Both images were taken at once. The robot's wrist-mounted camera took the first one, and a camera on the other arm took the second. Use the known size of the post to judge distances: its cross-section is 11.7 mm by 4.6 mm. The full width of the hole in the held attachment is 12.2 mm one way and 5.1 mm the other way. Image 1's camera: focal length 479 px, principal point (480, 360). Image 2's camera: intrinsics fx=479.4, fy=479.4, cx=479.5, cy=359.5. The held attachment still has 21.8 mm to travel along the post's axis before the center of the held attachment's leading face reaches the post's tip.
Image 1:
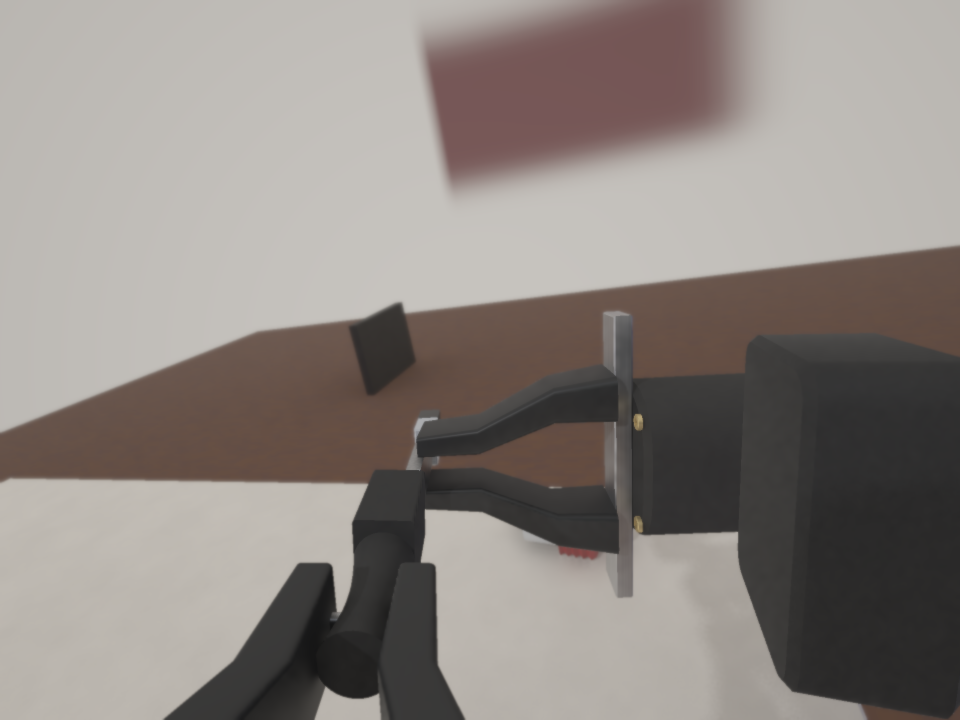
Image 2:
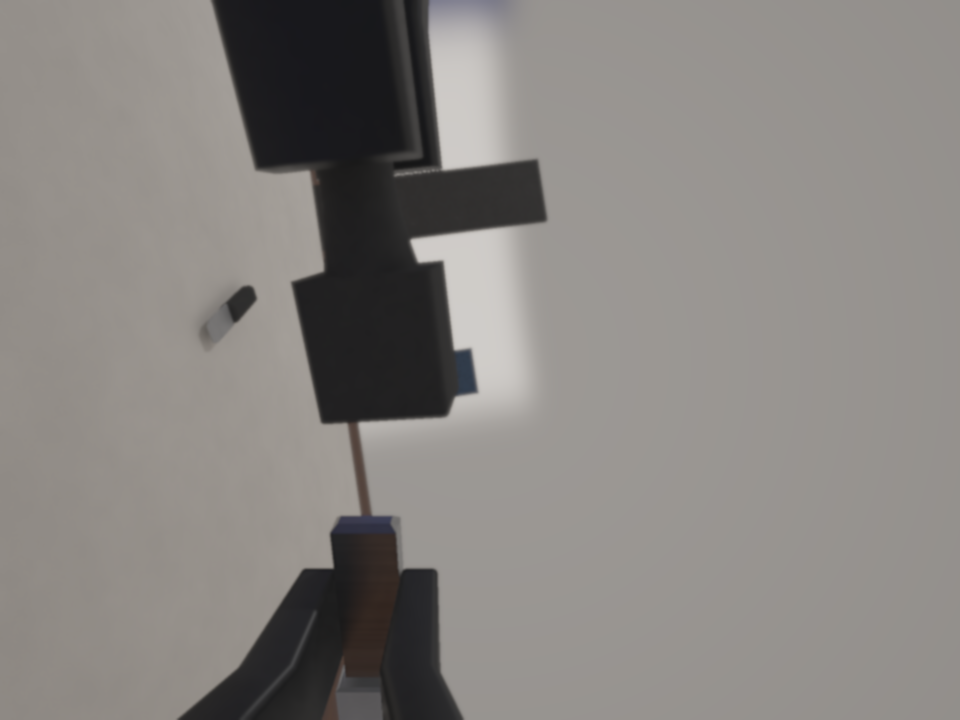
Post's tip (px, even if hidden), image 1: (414, 489)
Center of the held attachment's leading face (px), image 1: (399, 504)
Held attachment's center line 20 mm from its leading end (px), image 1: (385, 554)
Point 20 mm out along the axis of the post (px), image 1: (404, 522)
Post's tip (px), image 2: (365, 519)
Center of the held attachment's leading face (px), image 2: (393, 405)
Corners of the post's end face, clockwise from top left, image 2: (340, 515), (392, 515), (390, 523), (337, 523)
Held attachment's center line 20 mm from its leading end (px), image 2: (374, 284)
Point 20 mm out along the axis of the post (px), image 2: (356, 416)
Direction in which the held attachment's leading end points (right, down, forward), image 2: [0.10, 0.95, 0.29]
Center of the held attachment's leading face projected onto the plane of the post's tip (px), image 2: (400, 517)
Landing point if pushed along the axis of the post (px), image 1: (410, 470)
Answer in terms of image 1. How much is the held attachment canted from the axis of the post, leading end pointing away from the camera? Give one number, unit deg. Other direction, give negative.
-5
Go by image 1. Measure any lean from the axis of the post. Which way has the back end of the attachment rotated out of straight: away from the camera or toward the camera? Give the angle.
Away from the camera, 5°
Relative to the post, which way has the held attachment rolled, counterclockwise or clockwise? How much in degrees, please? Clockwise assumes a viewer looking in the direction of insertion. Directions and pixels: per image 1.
Clockwise, 5°
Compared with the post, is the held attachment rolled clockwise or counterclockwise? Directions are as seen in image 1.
Clockwise
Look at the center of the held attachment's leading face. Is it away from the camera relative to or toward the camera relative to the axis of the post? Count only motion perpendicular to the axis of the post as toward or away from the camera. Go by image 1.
Toward
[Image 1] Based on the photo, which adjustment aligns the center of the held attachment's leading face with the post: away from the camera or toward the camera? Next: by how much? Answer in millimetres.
Away, 5.6 mm
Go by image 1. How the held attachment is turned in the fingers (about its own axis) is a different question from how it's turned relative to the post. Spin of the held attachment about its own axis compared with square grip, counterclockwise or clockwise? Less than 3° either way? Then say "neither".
neither
